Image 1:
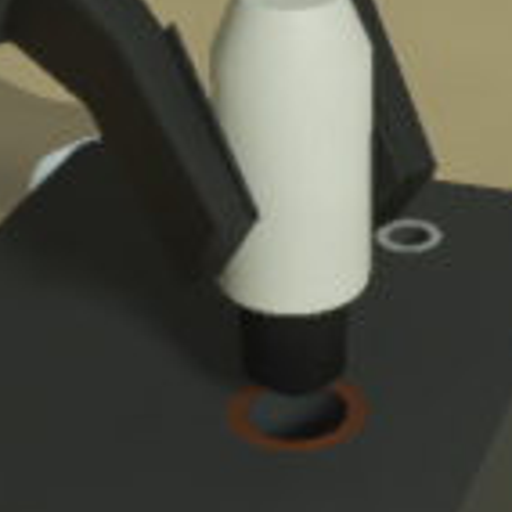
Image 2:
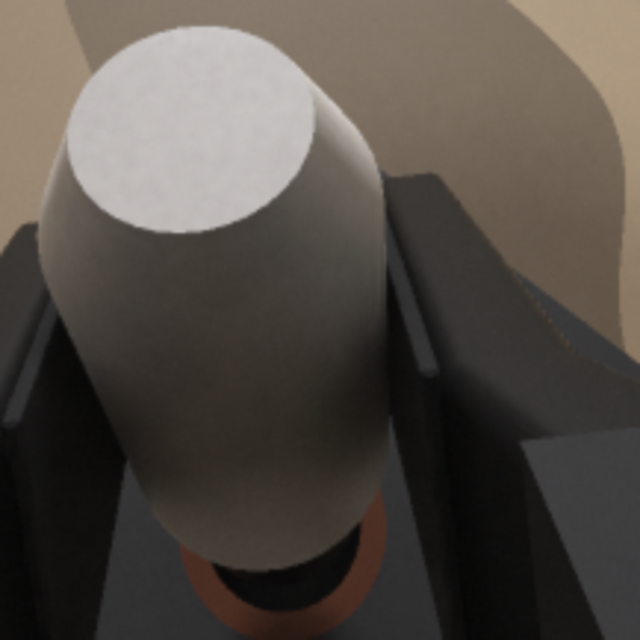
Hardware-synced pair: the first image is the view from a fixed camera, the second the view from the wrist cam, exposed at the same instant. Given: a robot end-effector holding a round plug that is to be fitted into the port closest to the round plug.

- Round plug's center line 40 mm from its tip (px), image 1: (290,62)
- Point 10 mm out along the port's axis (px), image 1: (293,339)
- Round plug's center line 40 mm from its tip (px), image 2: (213,222)
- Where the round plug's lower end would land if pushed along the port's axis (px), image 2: (281,521)
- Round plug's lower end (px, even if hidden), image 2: (276,502)
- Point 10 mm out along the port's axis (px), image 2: (271,482)
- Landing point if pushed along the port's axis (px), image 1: (295,412)
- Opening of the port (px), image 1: (295,412)
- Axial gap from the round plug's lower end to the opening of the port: 5.2 mm
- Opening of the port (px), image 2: (281,521)

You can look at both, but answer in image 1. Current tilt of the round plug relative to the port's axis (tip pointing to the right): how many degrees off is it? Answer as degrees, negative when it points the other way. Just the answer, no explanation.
-1
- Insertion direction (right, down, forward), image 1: [-0.01, 0.86, 0.52]

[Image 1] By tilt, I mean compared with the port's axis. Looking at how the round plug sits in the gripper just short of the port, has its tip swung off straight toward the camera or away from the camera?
Its tip has swung 3° away from the camera.
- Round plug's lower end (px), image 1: (294,374)
